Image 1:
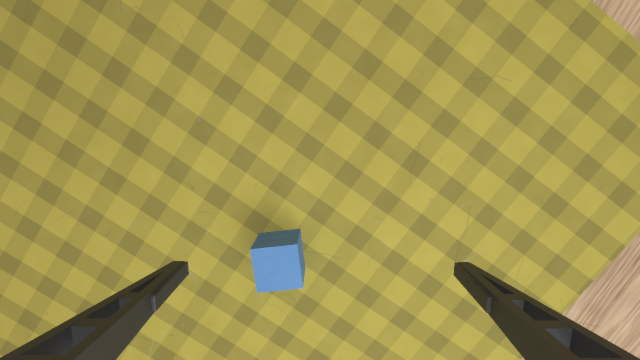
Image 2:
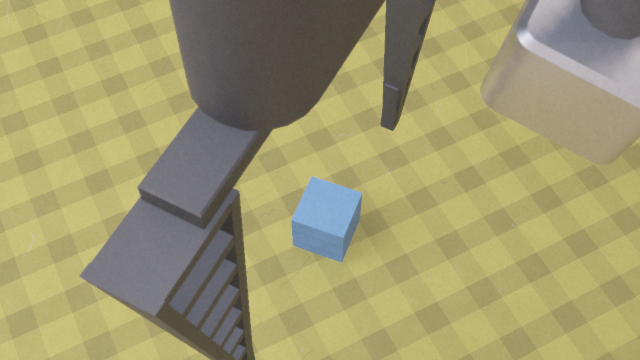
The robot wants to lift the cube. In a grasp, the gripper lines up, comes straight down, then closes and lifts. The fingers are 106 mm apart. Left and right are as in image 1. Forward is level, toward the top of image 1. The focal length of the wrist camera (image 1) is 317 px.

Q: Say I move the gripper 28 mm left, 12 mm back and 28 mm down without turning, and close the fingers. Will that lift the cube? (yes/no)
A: yes

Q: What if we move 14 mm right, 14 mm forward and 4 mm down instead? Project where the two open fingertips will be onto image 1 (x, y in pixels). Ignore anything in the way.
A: (224, 231) and (487, 231)

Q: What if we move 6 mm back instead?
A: (189, 280) and (452, 281)

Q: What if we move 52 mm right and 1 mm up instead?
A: (318, 268) and (585, 269)

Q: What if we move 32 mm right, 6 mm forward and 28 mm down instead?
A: (276, 229) and (496, 230)

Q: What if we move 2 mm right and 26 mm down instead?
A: (215, 243) and (435, 244)
